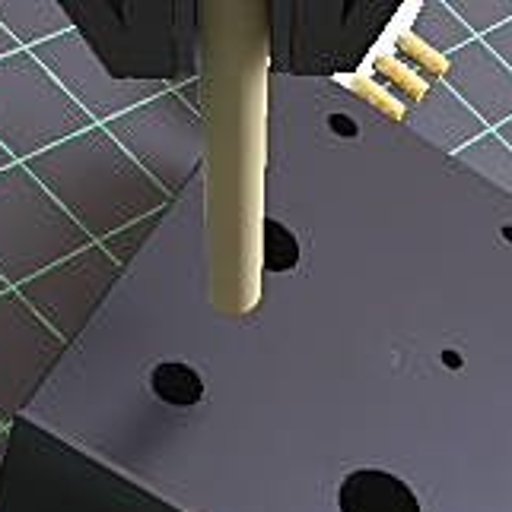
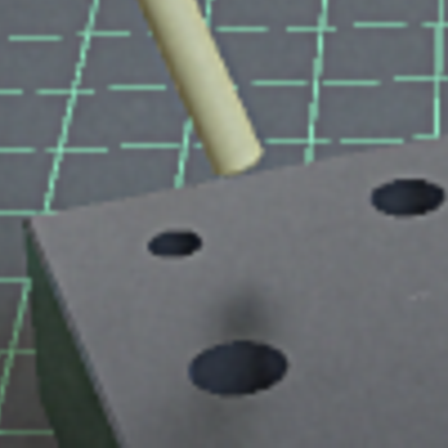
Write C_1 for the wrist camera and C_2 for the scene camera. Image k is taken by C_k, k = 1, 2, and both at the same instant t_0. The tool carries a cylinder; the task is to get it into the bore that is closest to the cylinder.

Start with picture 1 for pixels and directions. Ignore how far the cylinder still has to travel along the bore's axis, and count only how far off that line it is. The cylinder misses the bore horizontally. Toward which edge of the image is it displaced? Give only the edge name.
right

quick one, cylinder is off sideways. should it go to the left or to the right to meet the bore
to the left

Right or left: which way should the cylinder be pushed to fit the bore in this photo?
It should be pushed to the left.

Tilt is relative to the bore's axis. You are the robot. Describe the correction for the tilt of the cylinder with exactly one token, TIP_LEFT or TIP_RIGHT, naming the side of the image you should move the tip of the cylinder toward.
TIP_LEFT

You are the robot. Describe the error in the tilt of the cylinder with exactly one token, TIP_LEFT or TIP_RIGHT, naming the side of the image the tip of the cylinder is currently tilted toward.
TIP_RIGHT

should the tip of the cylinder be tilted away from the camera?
no

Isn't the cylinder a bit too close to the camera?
No

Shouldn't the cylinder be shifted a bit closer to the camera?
Yes

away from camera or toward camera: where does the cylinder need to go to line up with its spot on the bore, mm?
toward camera, 7.3 mm
